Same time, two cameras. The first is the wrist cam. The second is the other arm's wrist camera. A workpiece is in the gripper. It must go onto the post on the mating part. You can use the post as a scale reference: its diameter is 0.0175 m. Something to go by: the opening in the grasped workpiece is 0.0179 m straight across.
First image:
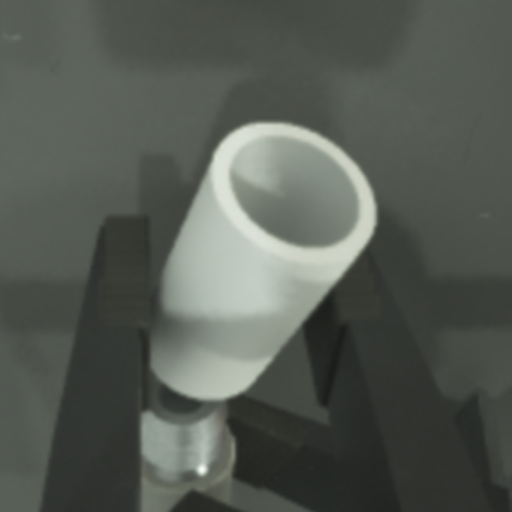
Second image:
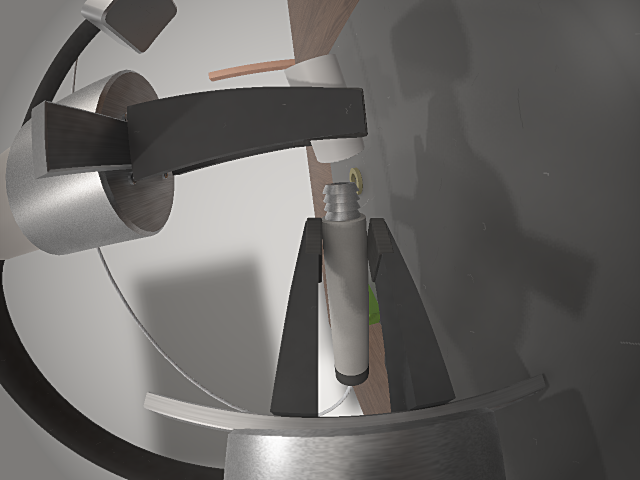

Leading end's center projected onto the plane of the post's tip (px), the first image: (199, 392)
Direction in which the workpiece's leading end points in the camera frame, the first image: [-0.22, 0.52, 0.83]
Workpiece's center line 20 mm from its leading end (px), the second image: (327, 111)
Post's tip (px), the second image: (340, 183)
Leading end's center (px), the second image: (341, 153)
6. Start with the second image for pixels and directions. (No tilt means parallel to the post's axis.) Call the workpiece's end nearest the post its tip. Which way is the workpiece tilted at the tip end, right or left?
Right
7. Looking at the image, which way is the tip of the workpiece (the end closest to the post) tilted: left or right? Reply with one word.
right
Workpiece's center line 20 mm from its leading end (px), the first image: (239, 281)
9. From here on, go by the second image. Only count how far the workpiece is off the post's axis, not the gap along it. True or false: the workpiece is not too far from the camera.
True
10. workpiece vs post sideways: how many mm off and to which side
2 mm, right
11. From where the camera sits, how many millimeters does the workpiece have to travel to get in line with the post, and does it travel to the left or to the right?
2 mm, to the left
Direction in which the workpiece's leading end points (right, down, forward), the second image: [0.32, 0.78, 0.54]
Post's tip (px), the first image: (181, 395)
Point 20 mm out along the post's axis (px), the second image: (336, 141)
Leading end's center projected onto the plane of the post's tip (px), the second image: (343, 183)
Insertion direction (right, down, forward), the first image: [0.01, 0.75, 0.66]
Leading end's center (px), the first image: (202, 340)
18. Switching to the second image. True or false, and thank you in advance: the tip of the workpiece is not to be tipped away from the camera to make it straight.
True
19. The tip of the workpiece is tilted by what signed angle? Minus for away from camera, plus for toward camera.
-18°
